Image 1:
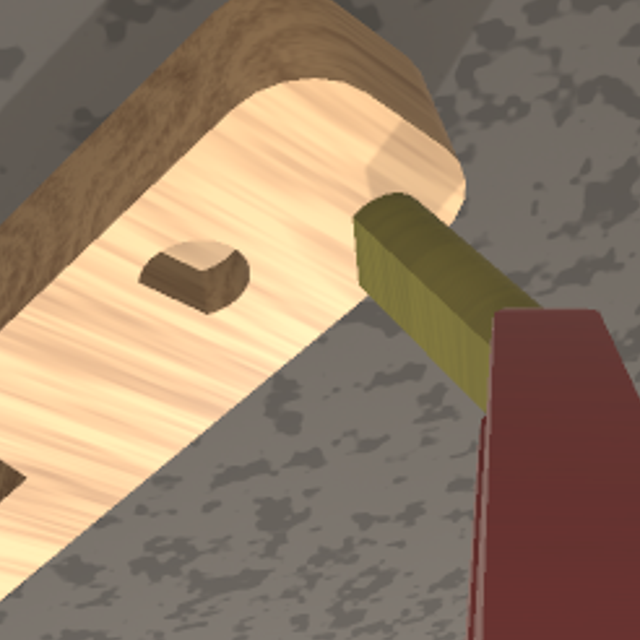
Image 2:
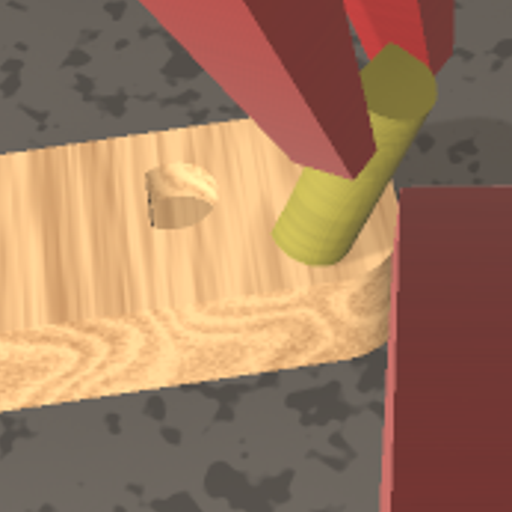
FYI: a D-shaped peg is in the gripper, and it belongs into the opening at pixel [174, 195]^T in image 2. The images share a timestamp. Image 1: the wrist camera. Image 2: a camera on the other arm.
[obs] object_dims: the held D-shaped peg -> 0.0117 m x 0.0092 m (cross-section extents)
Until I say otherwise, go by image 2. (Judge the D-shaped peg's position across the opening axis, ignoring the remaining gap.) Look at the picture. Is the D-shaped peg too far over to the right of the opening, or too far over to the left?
right

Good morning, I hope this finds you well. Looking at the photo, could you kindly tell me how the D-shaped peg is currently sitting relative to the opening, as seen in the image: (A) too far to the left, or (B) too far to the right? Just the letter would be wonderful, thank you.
B

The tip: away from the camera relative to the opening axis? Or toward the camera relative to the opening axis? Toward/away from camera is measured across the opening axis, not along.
toward

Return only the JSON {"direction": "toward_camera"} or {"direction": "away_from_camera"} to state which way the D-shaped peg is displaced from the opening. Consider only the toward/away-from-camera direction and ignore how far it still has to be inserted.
{"direction": "toward_camera"}

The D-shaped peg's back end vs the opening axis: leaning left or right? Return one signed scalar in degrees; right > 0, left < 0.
+19.6

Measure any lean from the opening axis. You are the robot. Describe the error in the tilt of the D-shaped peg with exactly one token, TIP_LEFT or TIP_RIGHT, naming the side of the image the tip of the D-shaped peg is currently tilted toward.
TIP_LEFT

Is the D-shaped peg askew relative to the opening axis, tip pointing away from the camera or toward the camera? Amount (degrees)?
away, 8.3 degrees

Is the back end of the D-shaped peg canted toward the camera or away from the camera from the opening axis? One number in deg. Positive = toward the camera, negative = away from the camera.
+8.3

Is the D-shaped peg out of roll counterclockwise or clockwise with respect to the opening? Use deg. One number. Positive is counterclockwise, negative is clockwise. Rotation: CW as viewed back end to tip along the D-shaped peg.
-42.8

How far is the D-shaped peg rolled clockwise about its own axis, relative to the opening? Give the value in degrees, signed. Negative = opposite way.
+42.8
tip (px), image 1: (381, 239)
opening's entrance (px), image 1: (194, 280)
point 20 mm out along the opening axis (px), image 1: (217, 430)
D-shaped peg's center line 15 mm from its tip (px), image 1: (463, 316)
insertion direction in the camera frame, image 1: [-0.24, -0.63, 0.74]
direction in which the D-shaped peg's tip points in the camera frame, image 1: [-0.55, -0.45, 0.70]
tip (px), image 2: (310, 228)
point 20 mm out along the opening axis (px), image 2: (156, 92)
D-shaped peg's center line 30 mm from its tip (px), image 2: (385, 89)
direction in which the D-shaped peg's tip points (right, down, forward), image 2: [-0.26, 0.63, 0.73]
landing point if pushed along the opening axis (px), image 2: (311, 239)
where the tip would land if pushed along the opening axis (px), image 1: (376, 225)
